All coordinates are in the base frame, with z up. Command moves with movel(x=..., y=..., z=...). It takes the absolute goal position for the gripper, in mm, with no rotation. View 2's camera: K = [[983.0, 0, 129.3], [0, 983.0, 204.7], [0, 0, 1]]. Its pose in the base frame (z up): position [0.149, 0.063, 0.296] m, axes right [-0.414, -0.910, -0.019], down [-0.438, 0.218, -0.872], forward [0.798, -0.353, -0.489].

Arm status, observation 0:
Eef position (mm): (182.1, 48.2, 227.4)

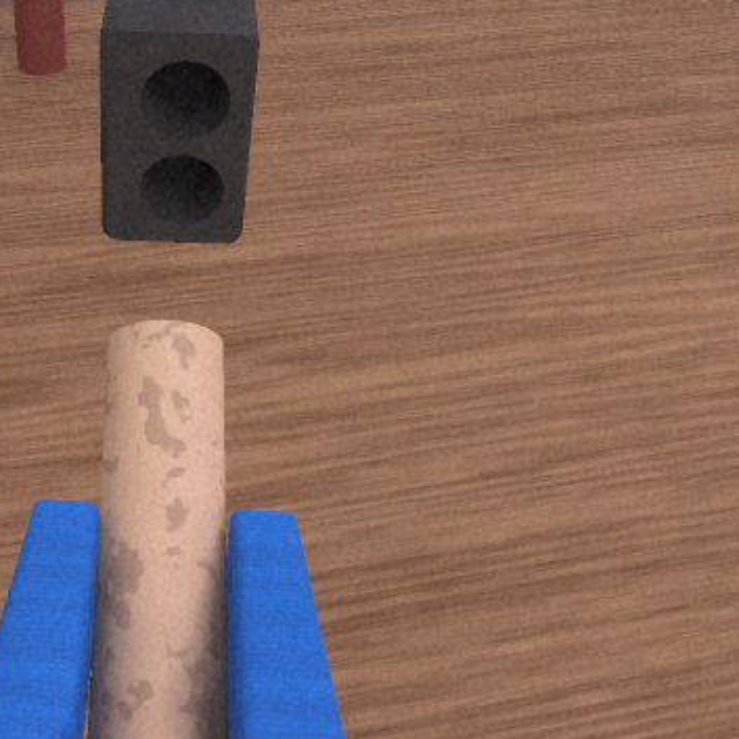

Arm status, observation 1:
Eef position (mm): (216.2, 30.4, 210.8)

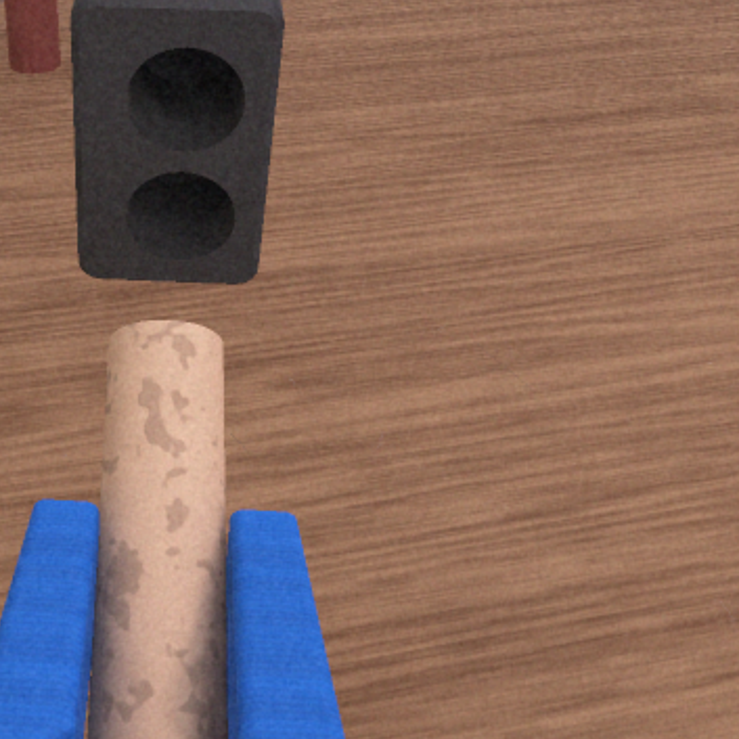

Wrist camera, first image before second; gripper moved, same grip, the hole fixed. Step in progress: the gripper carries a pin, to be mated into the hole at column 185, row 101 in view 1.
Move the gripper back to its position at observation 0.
movel(x=182.1, y=48.2, z=227.4)
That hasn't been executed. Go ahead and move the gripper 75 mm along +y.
movel(x=216.2, y=105.4, z=210.8)
